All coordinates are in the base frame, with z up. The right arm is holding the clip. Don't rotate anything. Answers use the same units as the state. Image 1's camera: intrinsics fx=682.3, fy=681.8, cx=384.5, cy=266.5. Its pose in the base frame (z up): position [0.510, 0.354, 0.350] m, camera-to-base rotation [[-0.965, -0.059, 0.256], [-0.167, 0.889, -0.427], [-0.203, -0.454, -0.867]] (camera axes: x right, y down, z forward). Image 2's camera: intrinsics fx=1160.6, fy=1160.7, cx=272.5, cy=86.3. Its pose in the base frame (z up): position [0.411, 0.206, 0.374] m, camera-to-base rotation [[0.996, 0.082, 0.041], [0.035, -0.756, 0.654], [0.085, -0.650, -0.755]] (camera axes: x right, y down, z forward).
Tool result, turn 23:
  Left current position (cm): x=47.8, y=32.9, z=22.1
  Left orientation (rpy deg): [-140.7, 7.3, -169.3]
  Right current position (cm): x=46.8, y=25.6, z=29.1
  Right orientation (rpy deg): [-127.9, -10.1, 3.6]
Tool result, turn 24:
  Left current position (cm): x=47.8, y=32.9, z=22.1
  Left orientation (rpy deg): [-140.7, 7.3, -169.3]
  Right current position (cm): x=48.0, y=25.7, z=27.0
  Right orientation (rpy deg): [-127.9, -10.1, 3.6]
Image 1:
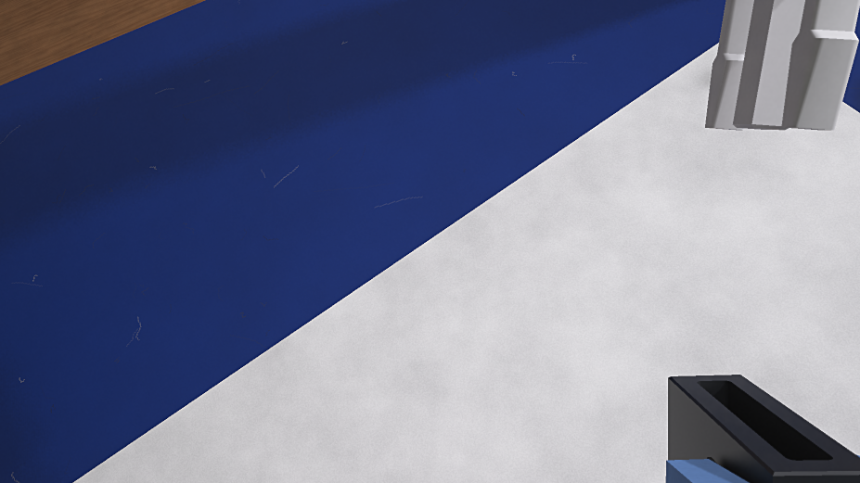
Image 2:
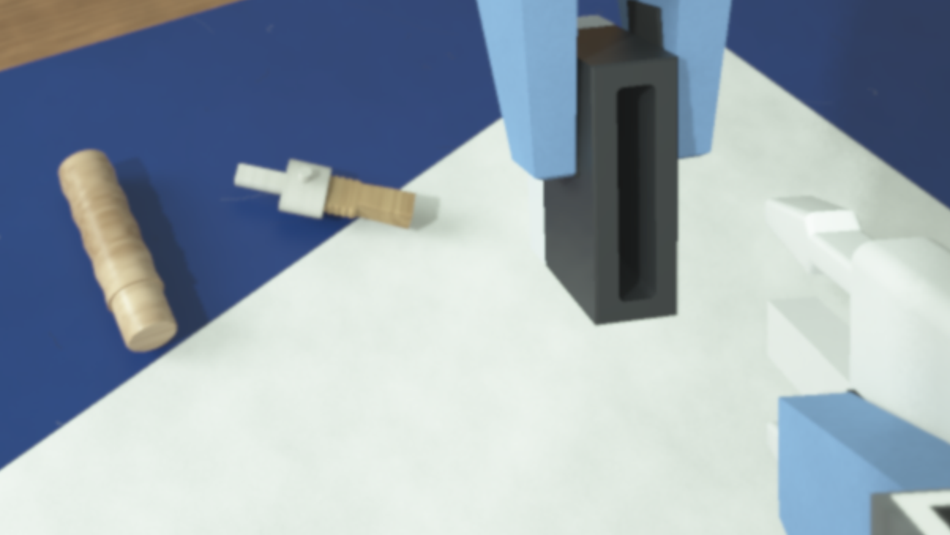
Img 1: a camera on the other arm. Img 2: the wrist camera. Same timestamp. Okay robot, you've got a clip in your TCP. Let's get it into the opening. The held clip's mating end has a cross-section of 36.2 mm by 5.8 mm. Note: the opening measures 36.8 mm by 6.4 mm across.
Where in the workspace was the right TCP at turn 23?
x=46.8, y=25.6, z=29.1

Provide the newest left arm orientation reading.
[-140.7, 7.3, -169.3]

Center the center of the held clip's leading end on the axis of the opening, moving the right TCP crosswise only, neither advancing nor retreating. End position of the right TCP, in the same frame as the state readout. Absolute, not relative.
x=48.0, y=25.7, z=27.0
